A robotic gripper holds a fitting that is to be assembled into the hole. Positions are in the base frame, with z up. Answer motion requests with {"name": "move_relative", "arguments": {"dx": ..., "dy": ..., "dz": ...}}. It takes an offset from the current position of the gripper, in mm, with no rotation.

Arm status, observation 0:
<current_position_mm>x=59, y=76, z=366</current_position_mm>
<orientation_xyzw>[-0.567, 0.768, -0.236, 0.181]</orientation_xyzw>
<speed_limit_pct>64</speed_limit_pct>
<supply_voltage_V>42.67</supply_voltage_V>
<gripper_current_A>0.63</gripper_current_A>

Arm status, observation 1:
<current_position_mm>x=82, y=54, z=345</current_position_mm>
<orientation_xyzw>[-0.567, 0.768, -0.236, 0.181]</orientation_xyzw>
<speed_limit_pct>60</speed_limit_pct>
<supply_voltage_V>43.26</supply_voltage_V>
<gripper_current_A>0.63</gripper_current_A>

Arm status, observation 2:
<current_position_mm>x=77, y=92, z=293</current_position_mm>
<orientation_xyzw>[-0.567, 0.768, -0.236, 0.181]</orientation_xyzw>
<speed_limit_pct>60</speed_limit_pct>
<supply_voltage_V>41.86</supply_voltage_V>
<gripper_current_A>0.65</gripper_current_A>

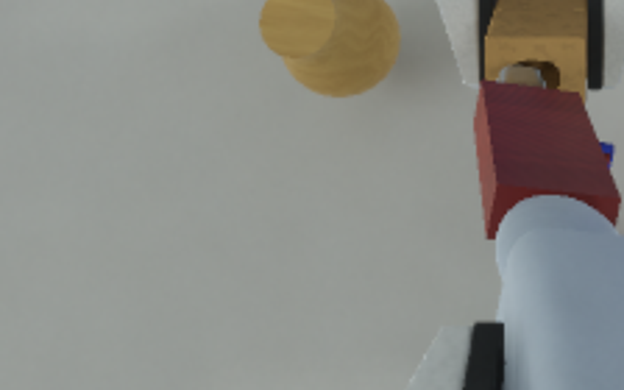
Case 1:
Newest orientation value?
[-0.567, 0.768, -0.236, 0.181]
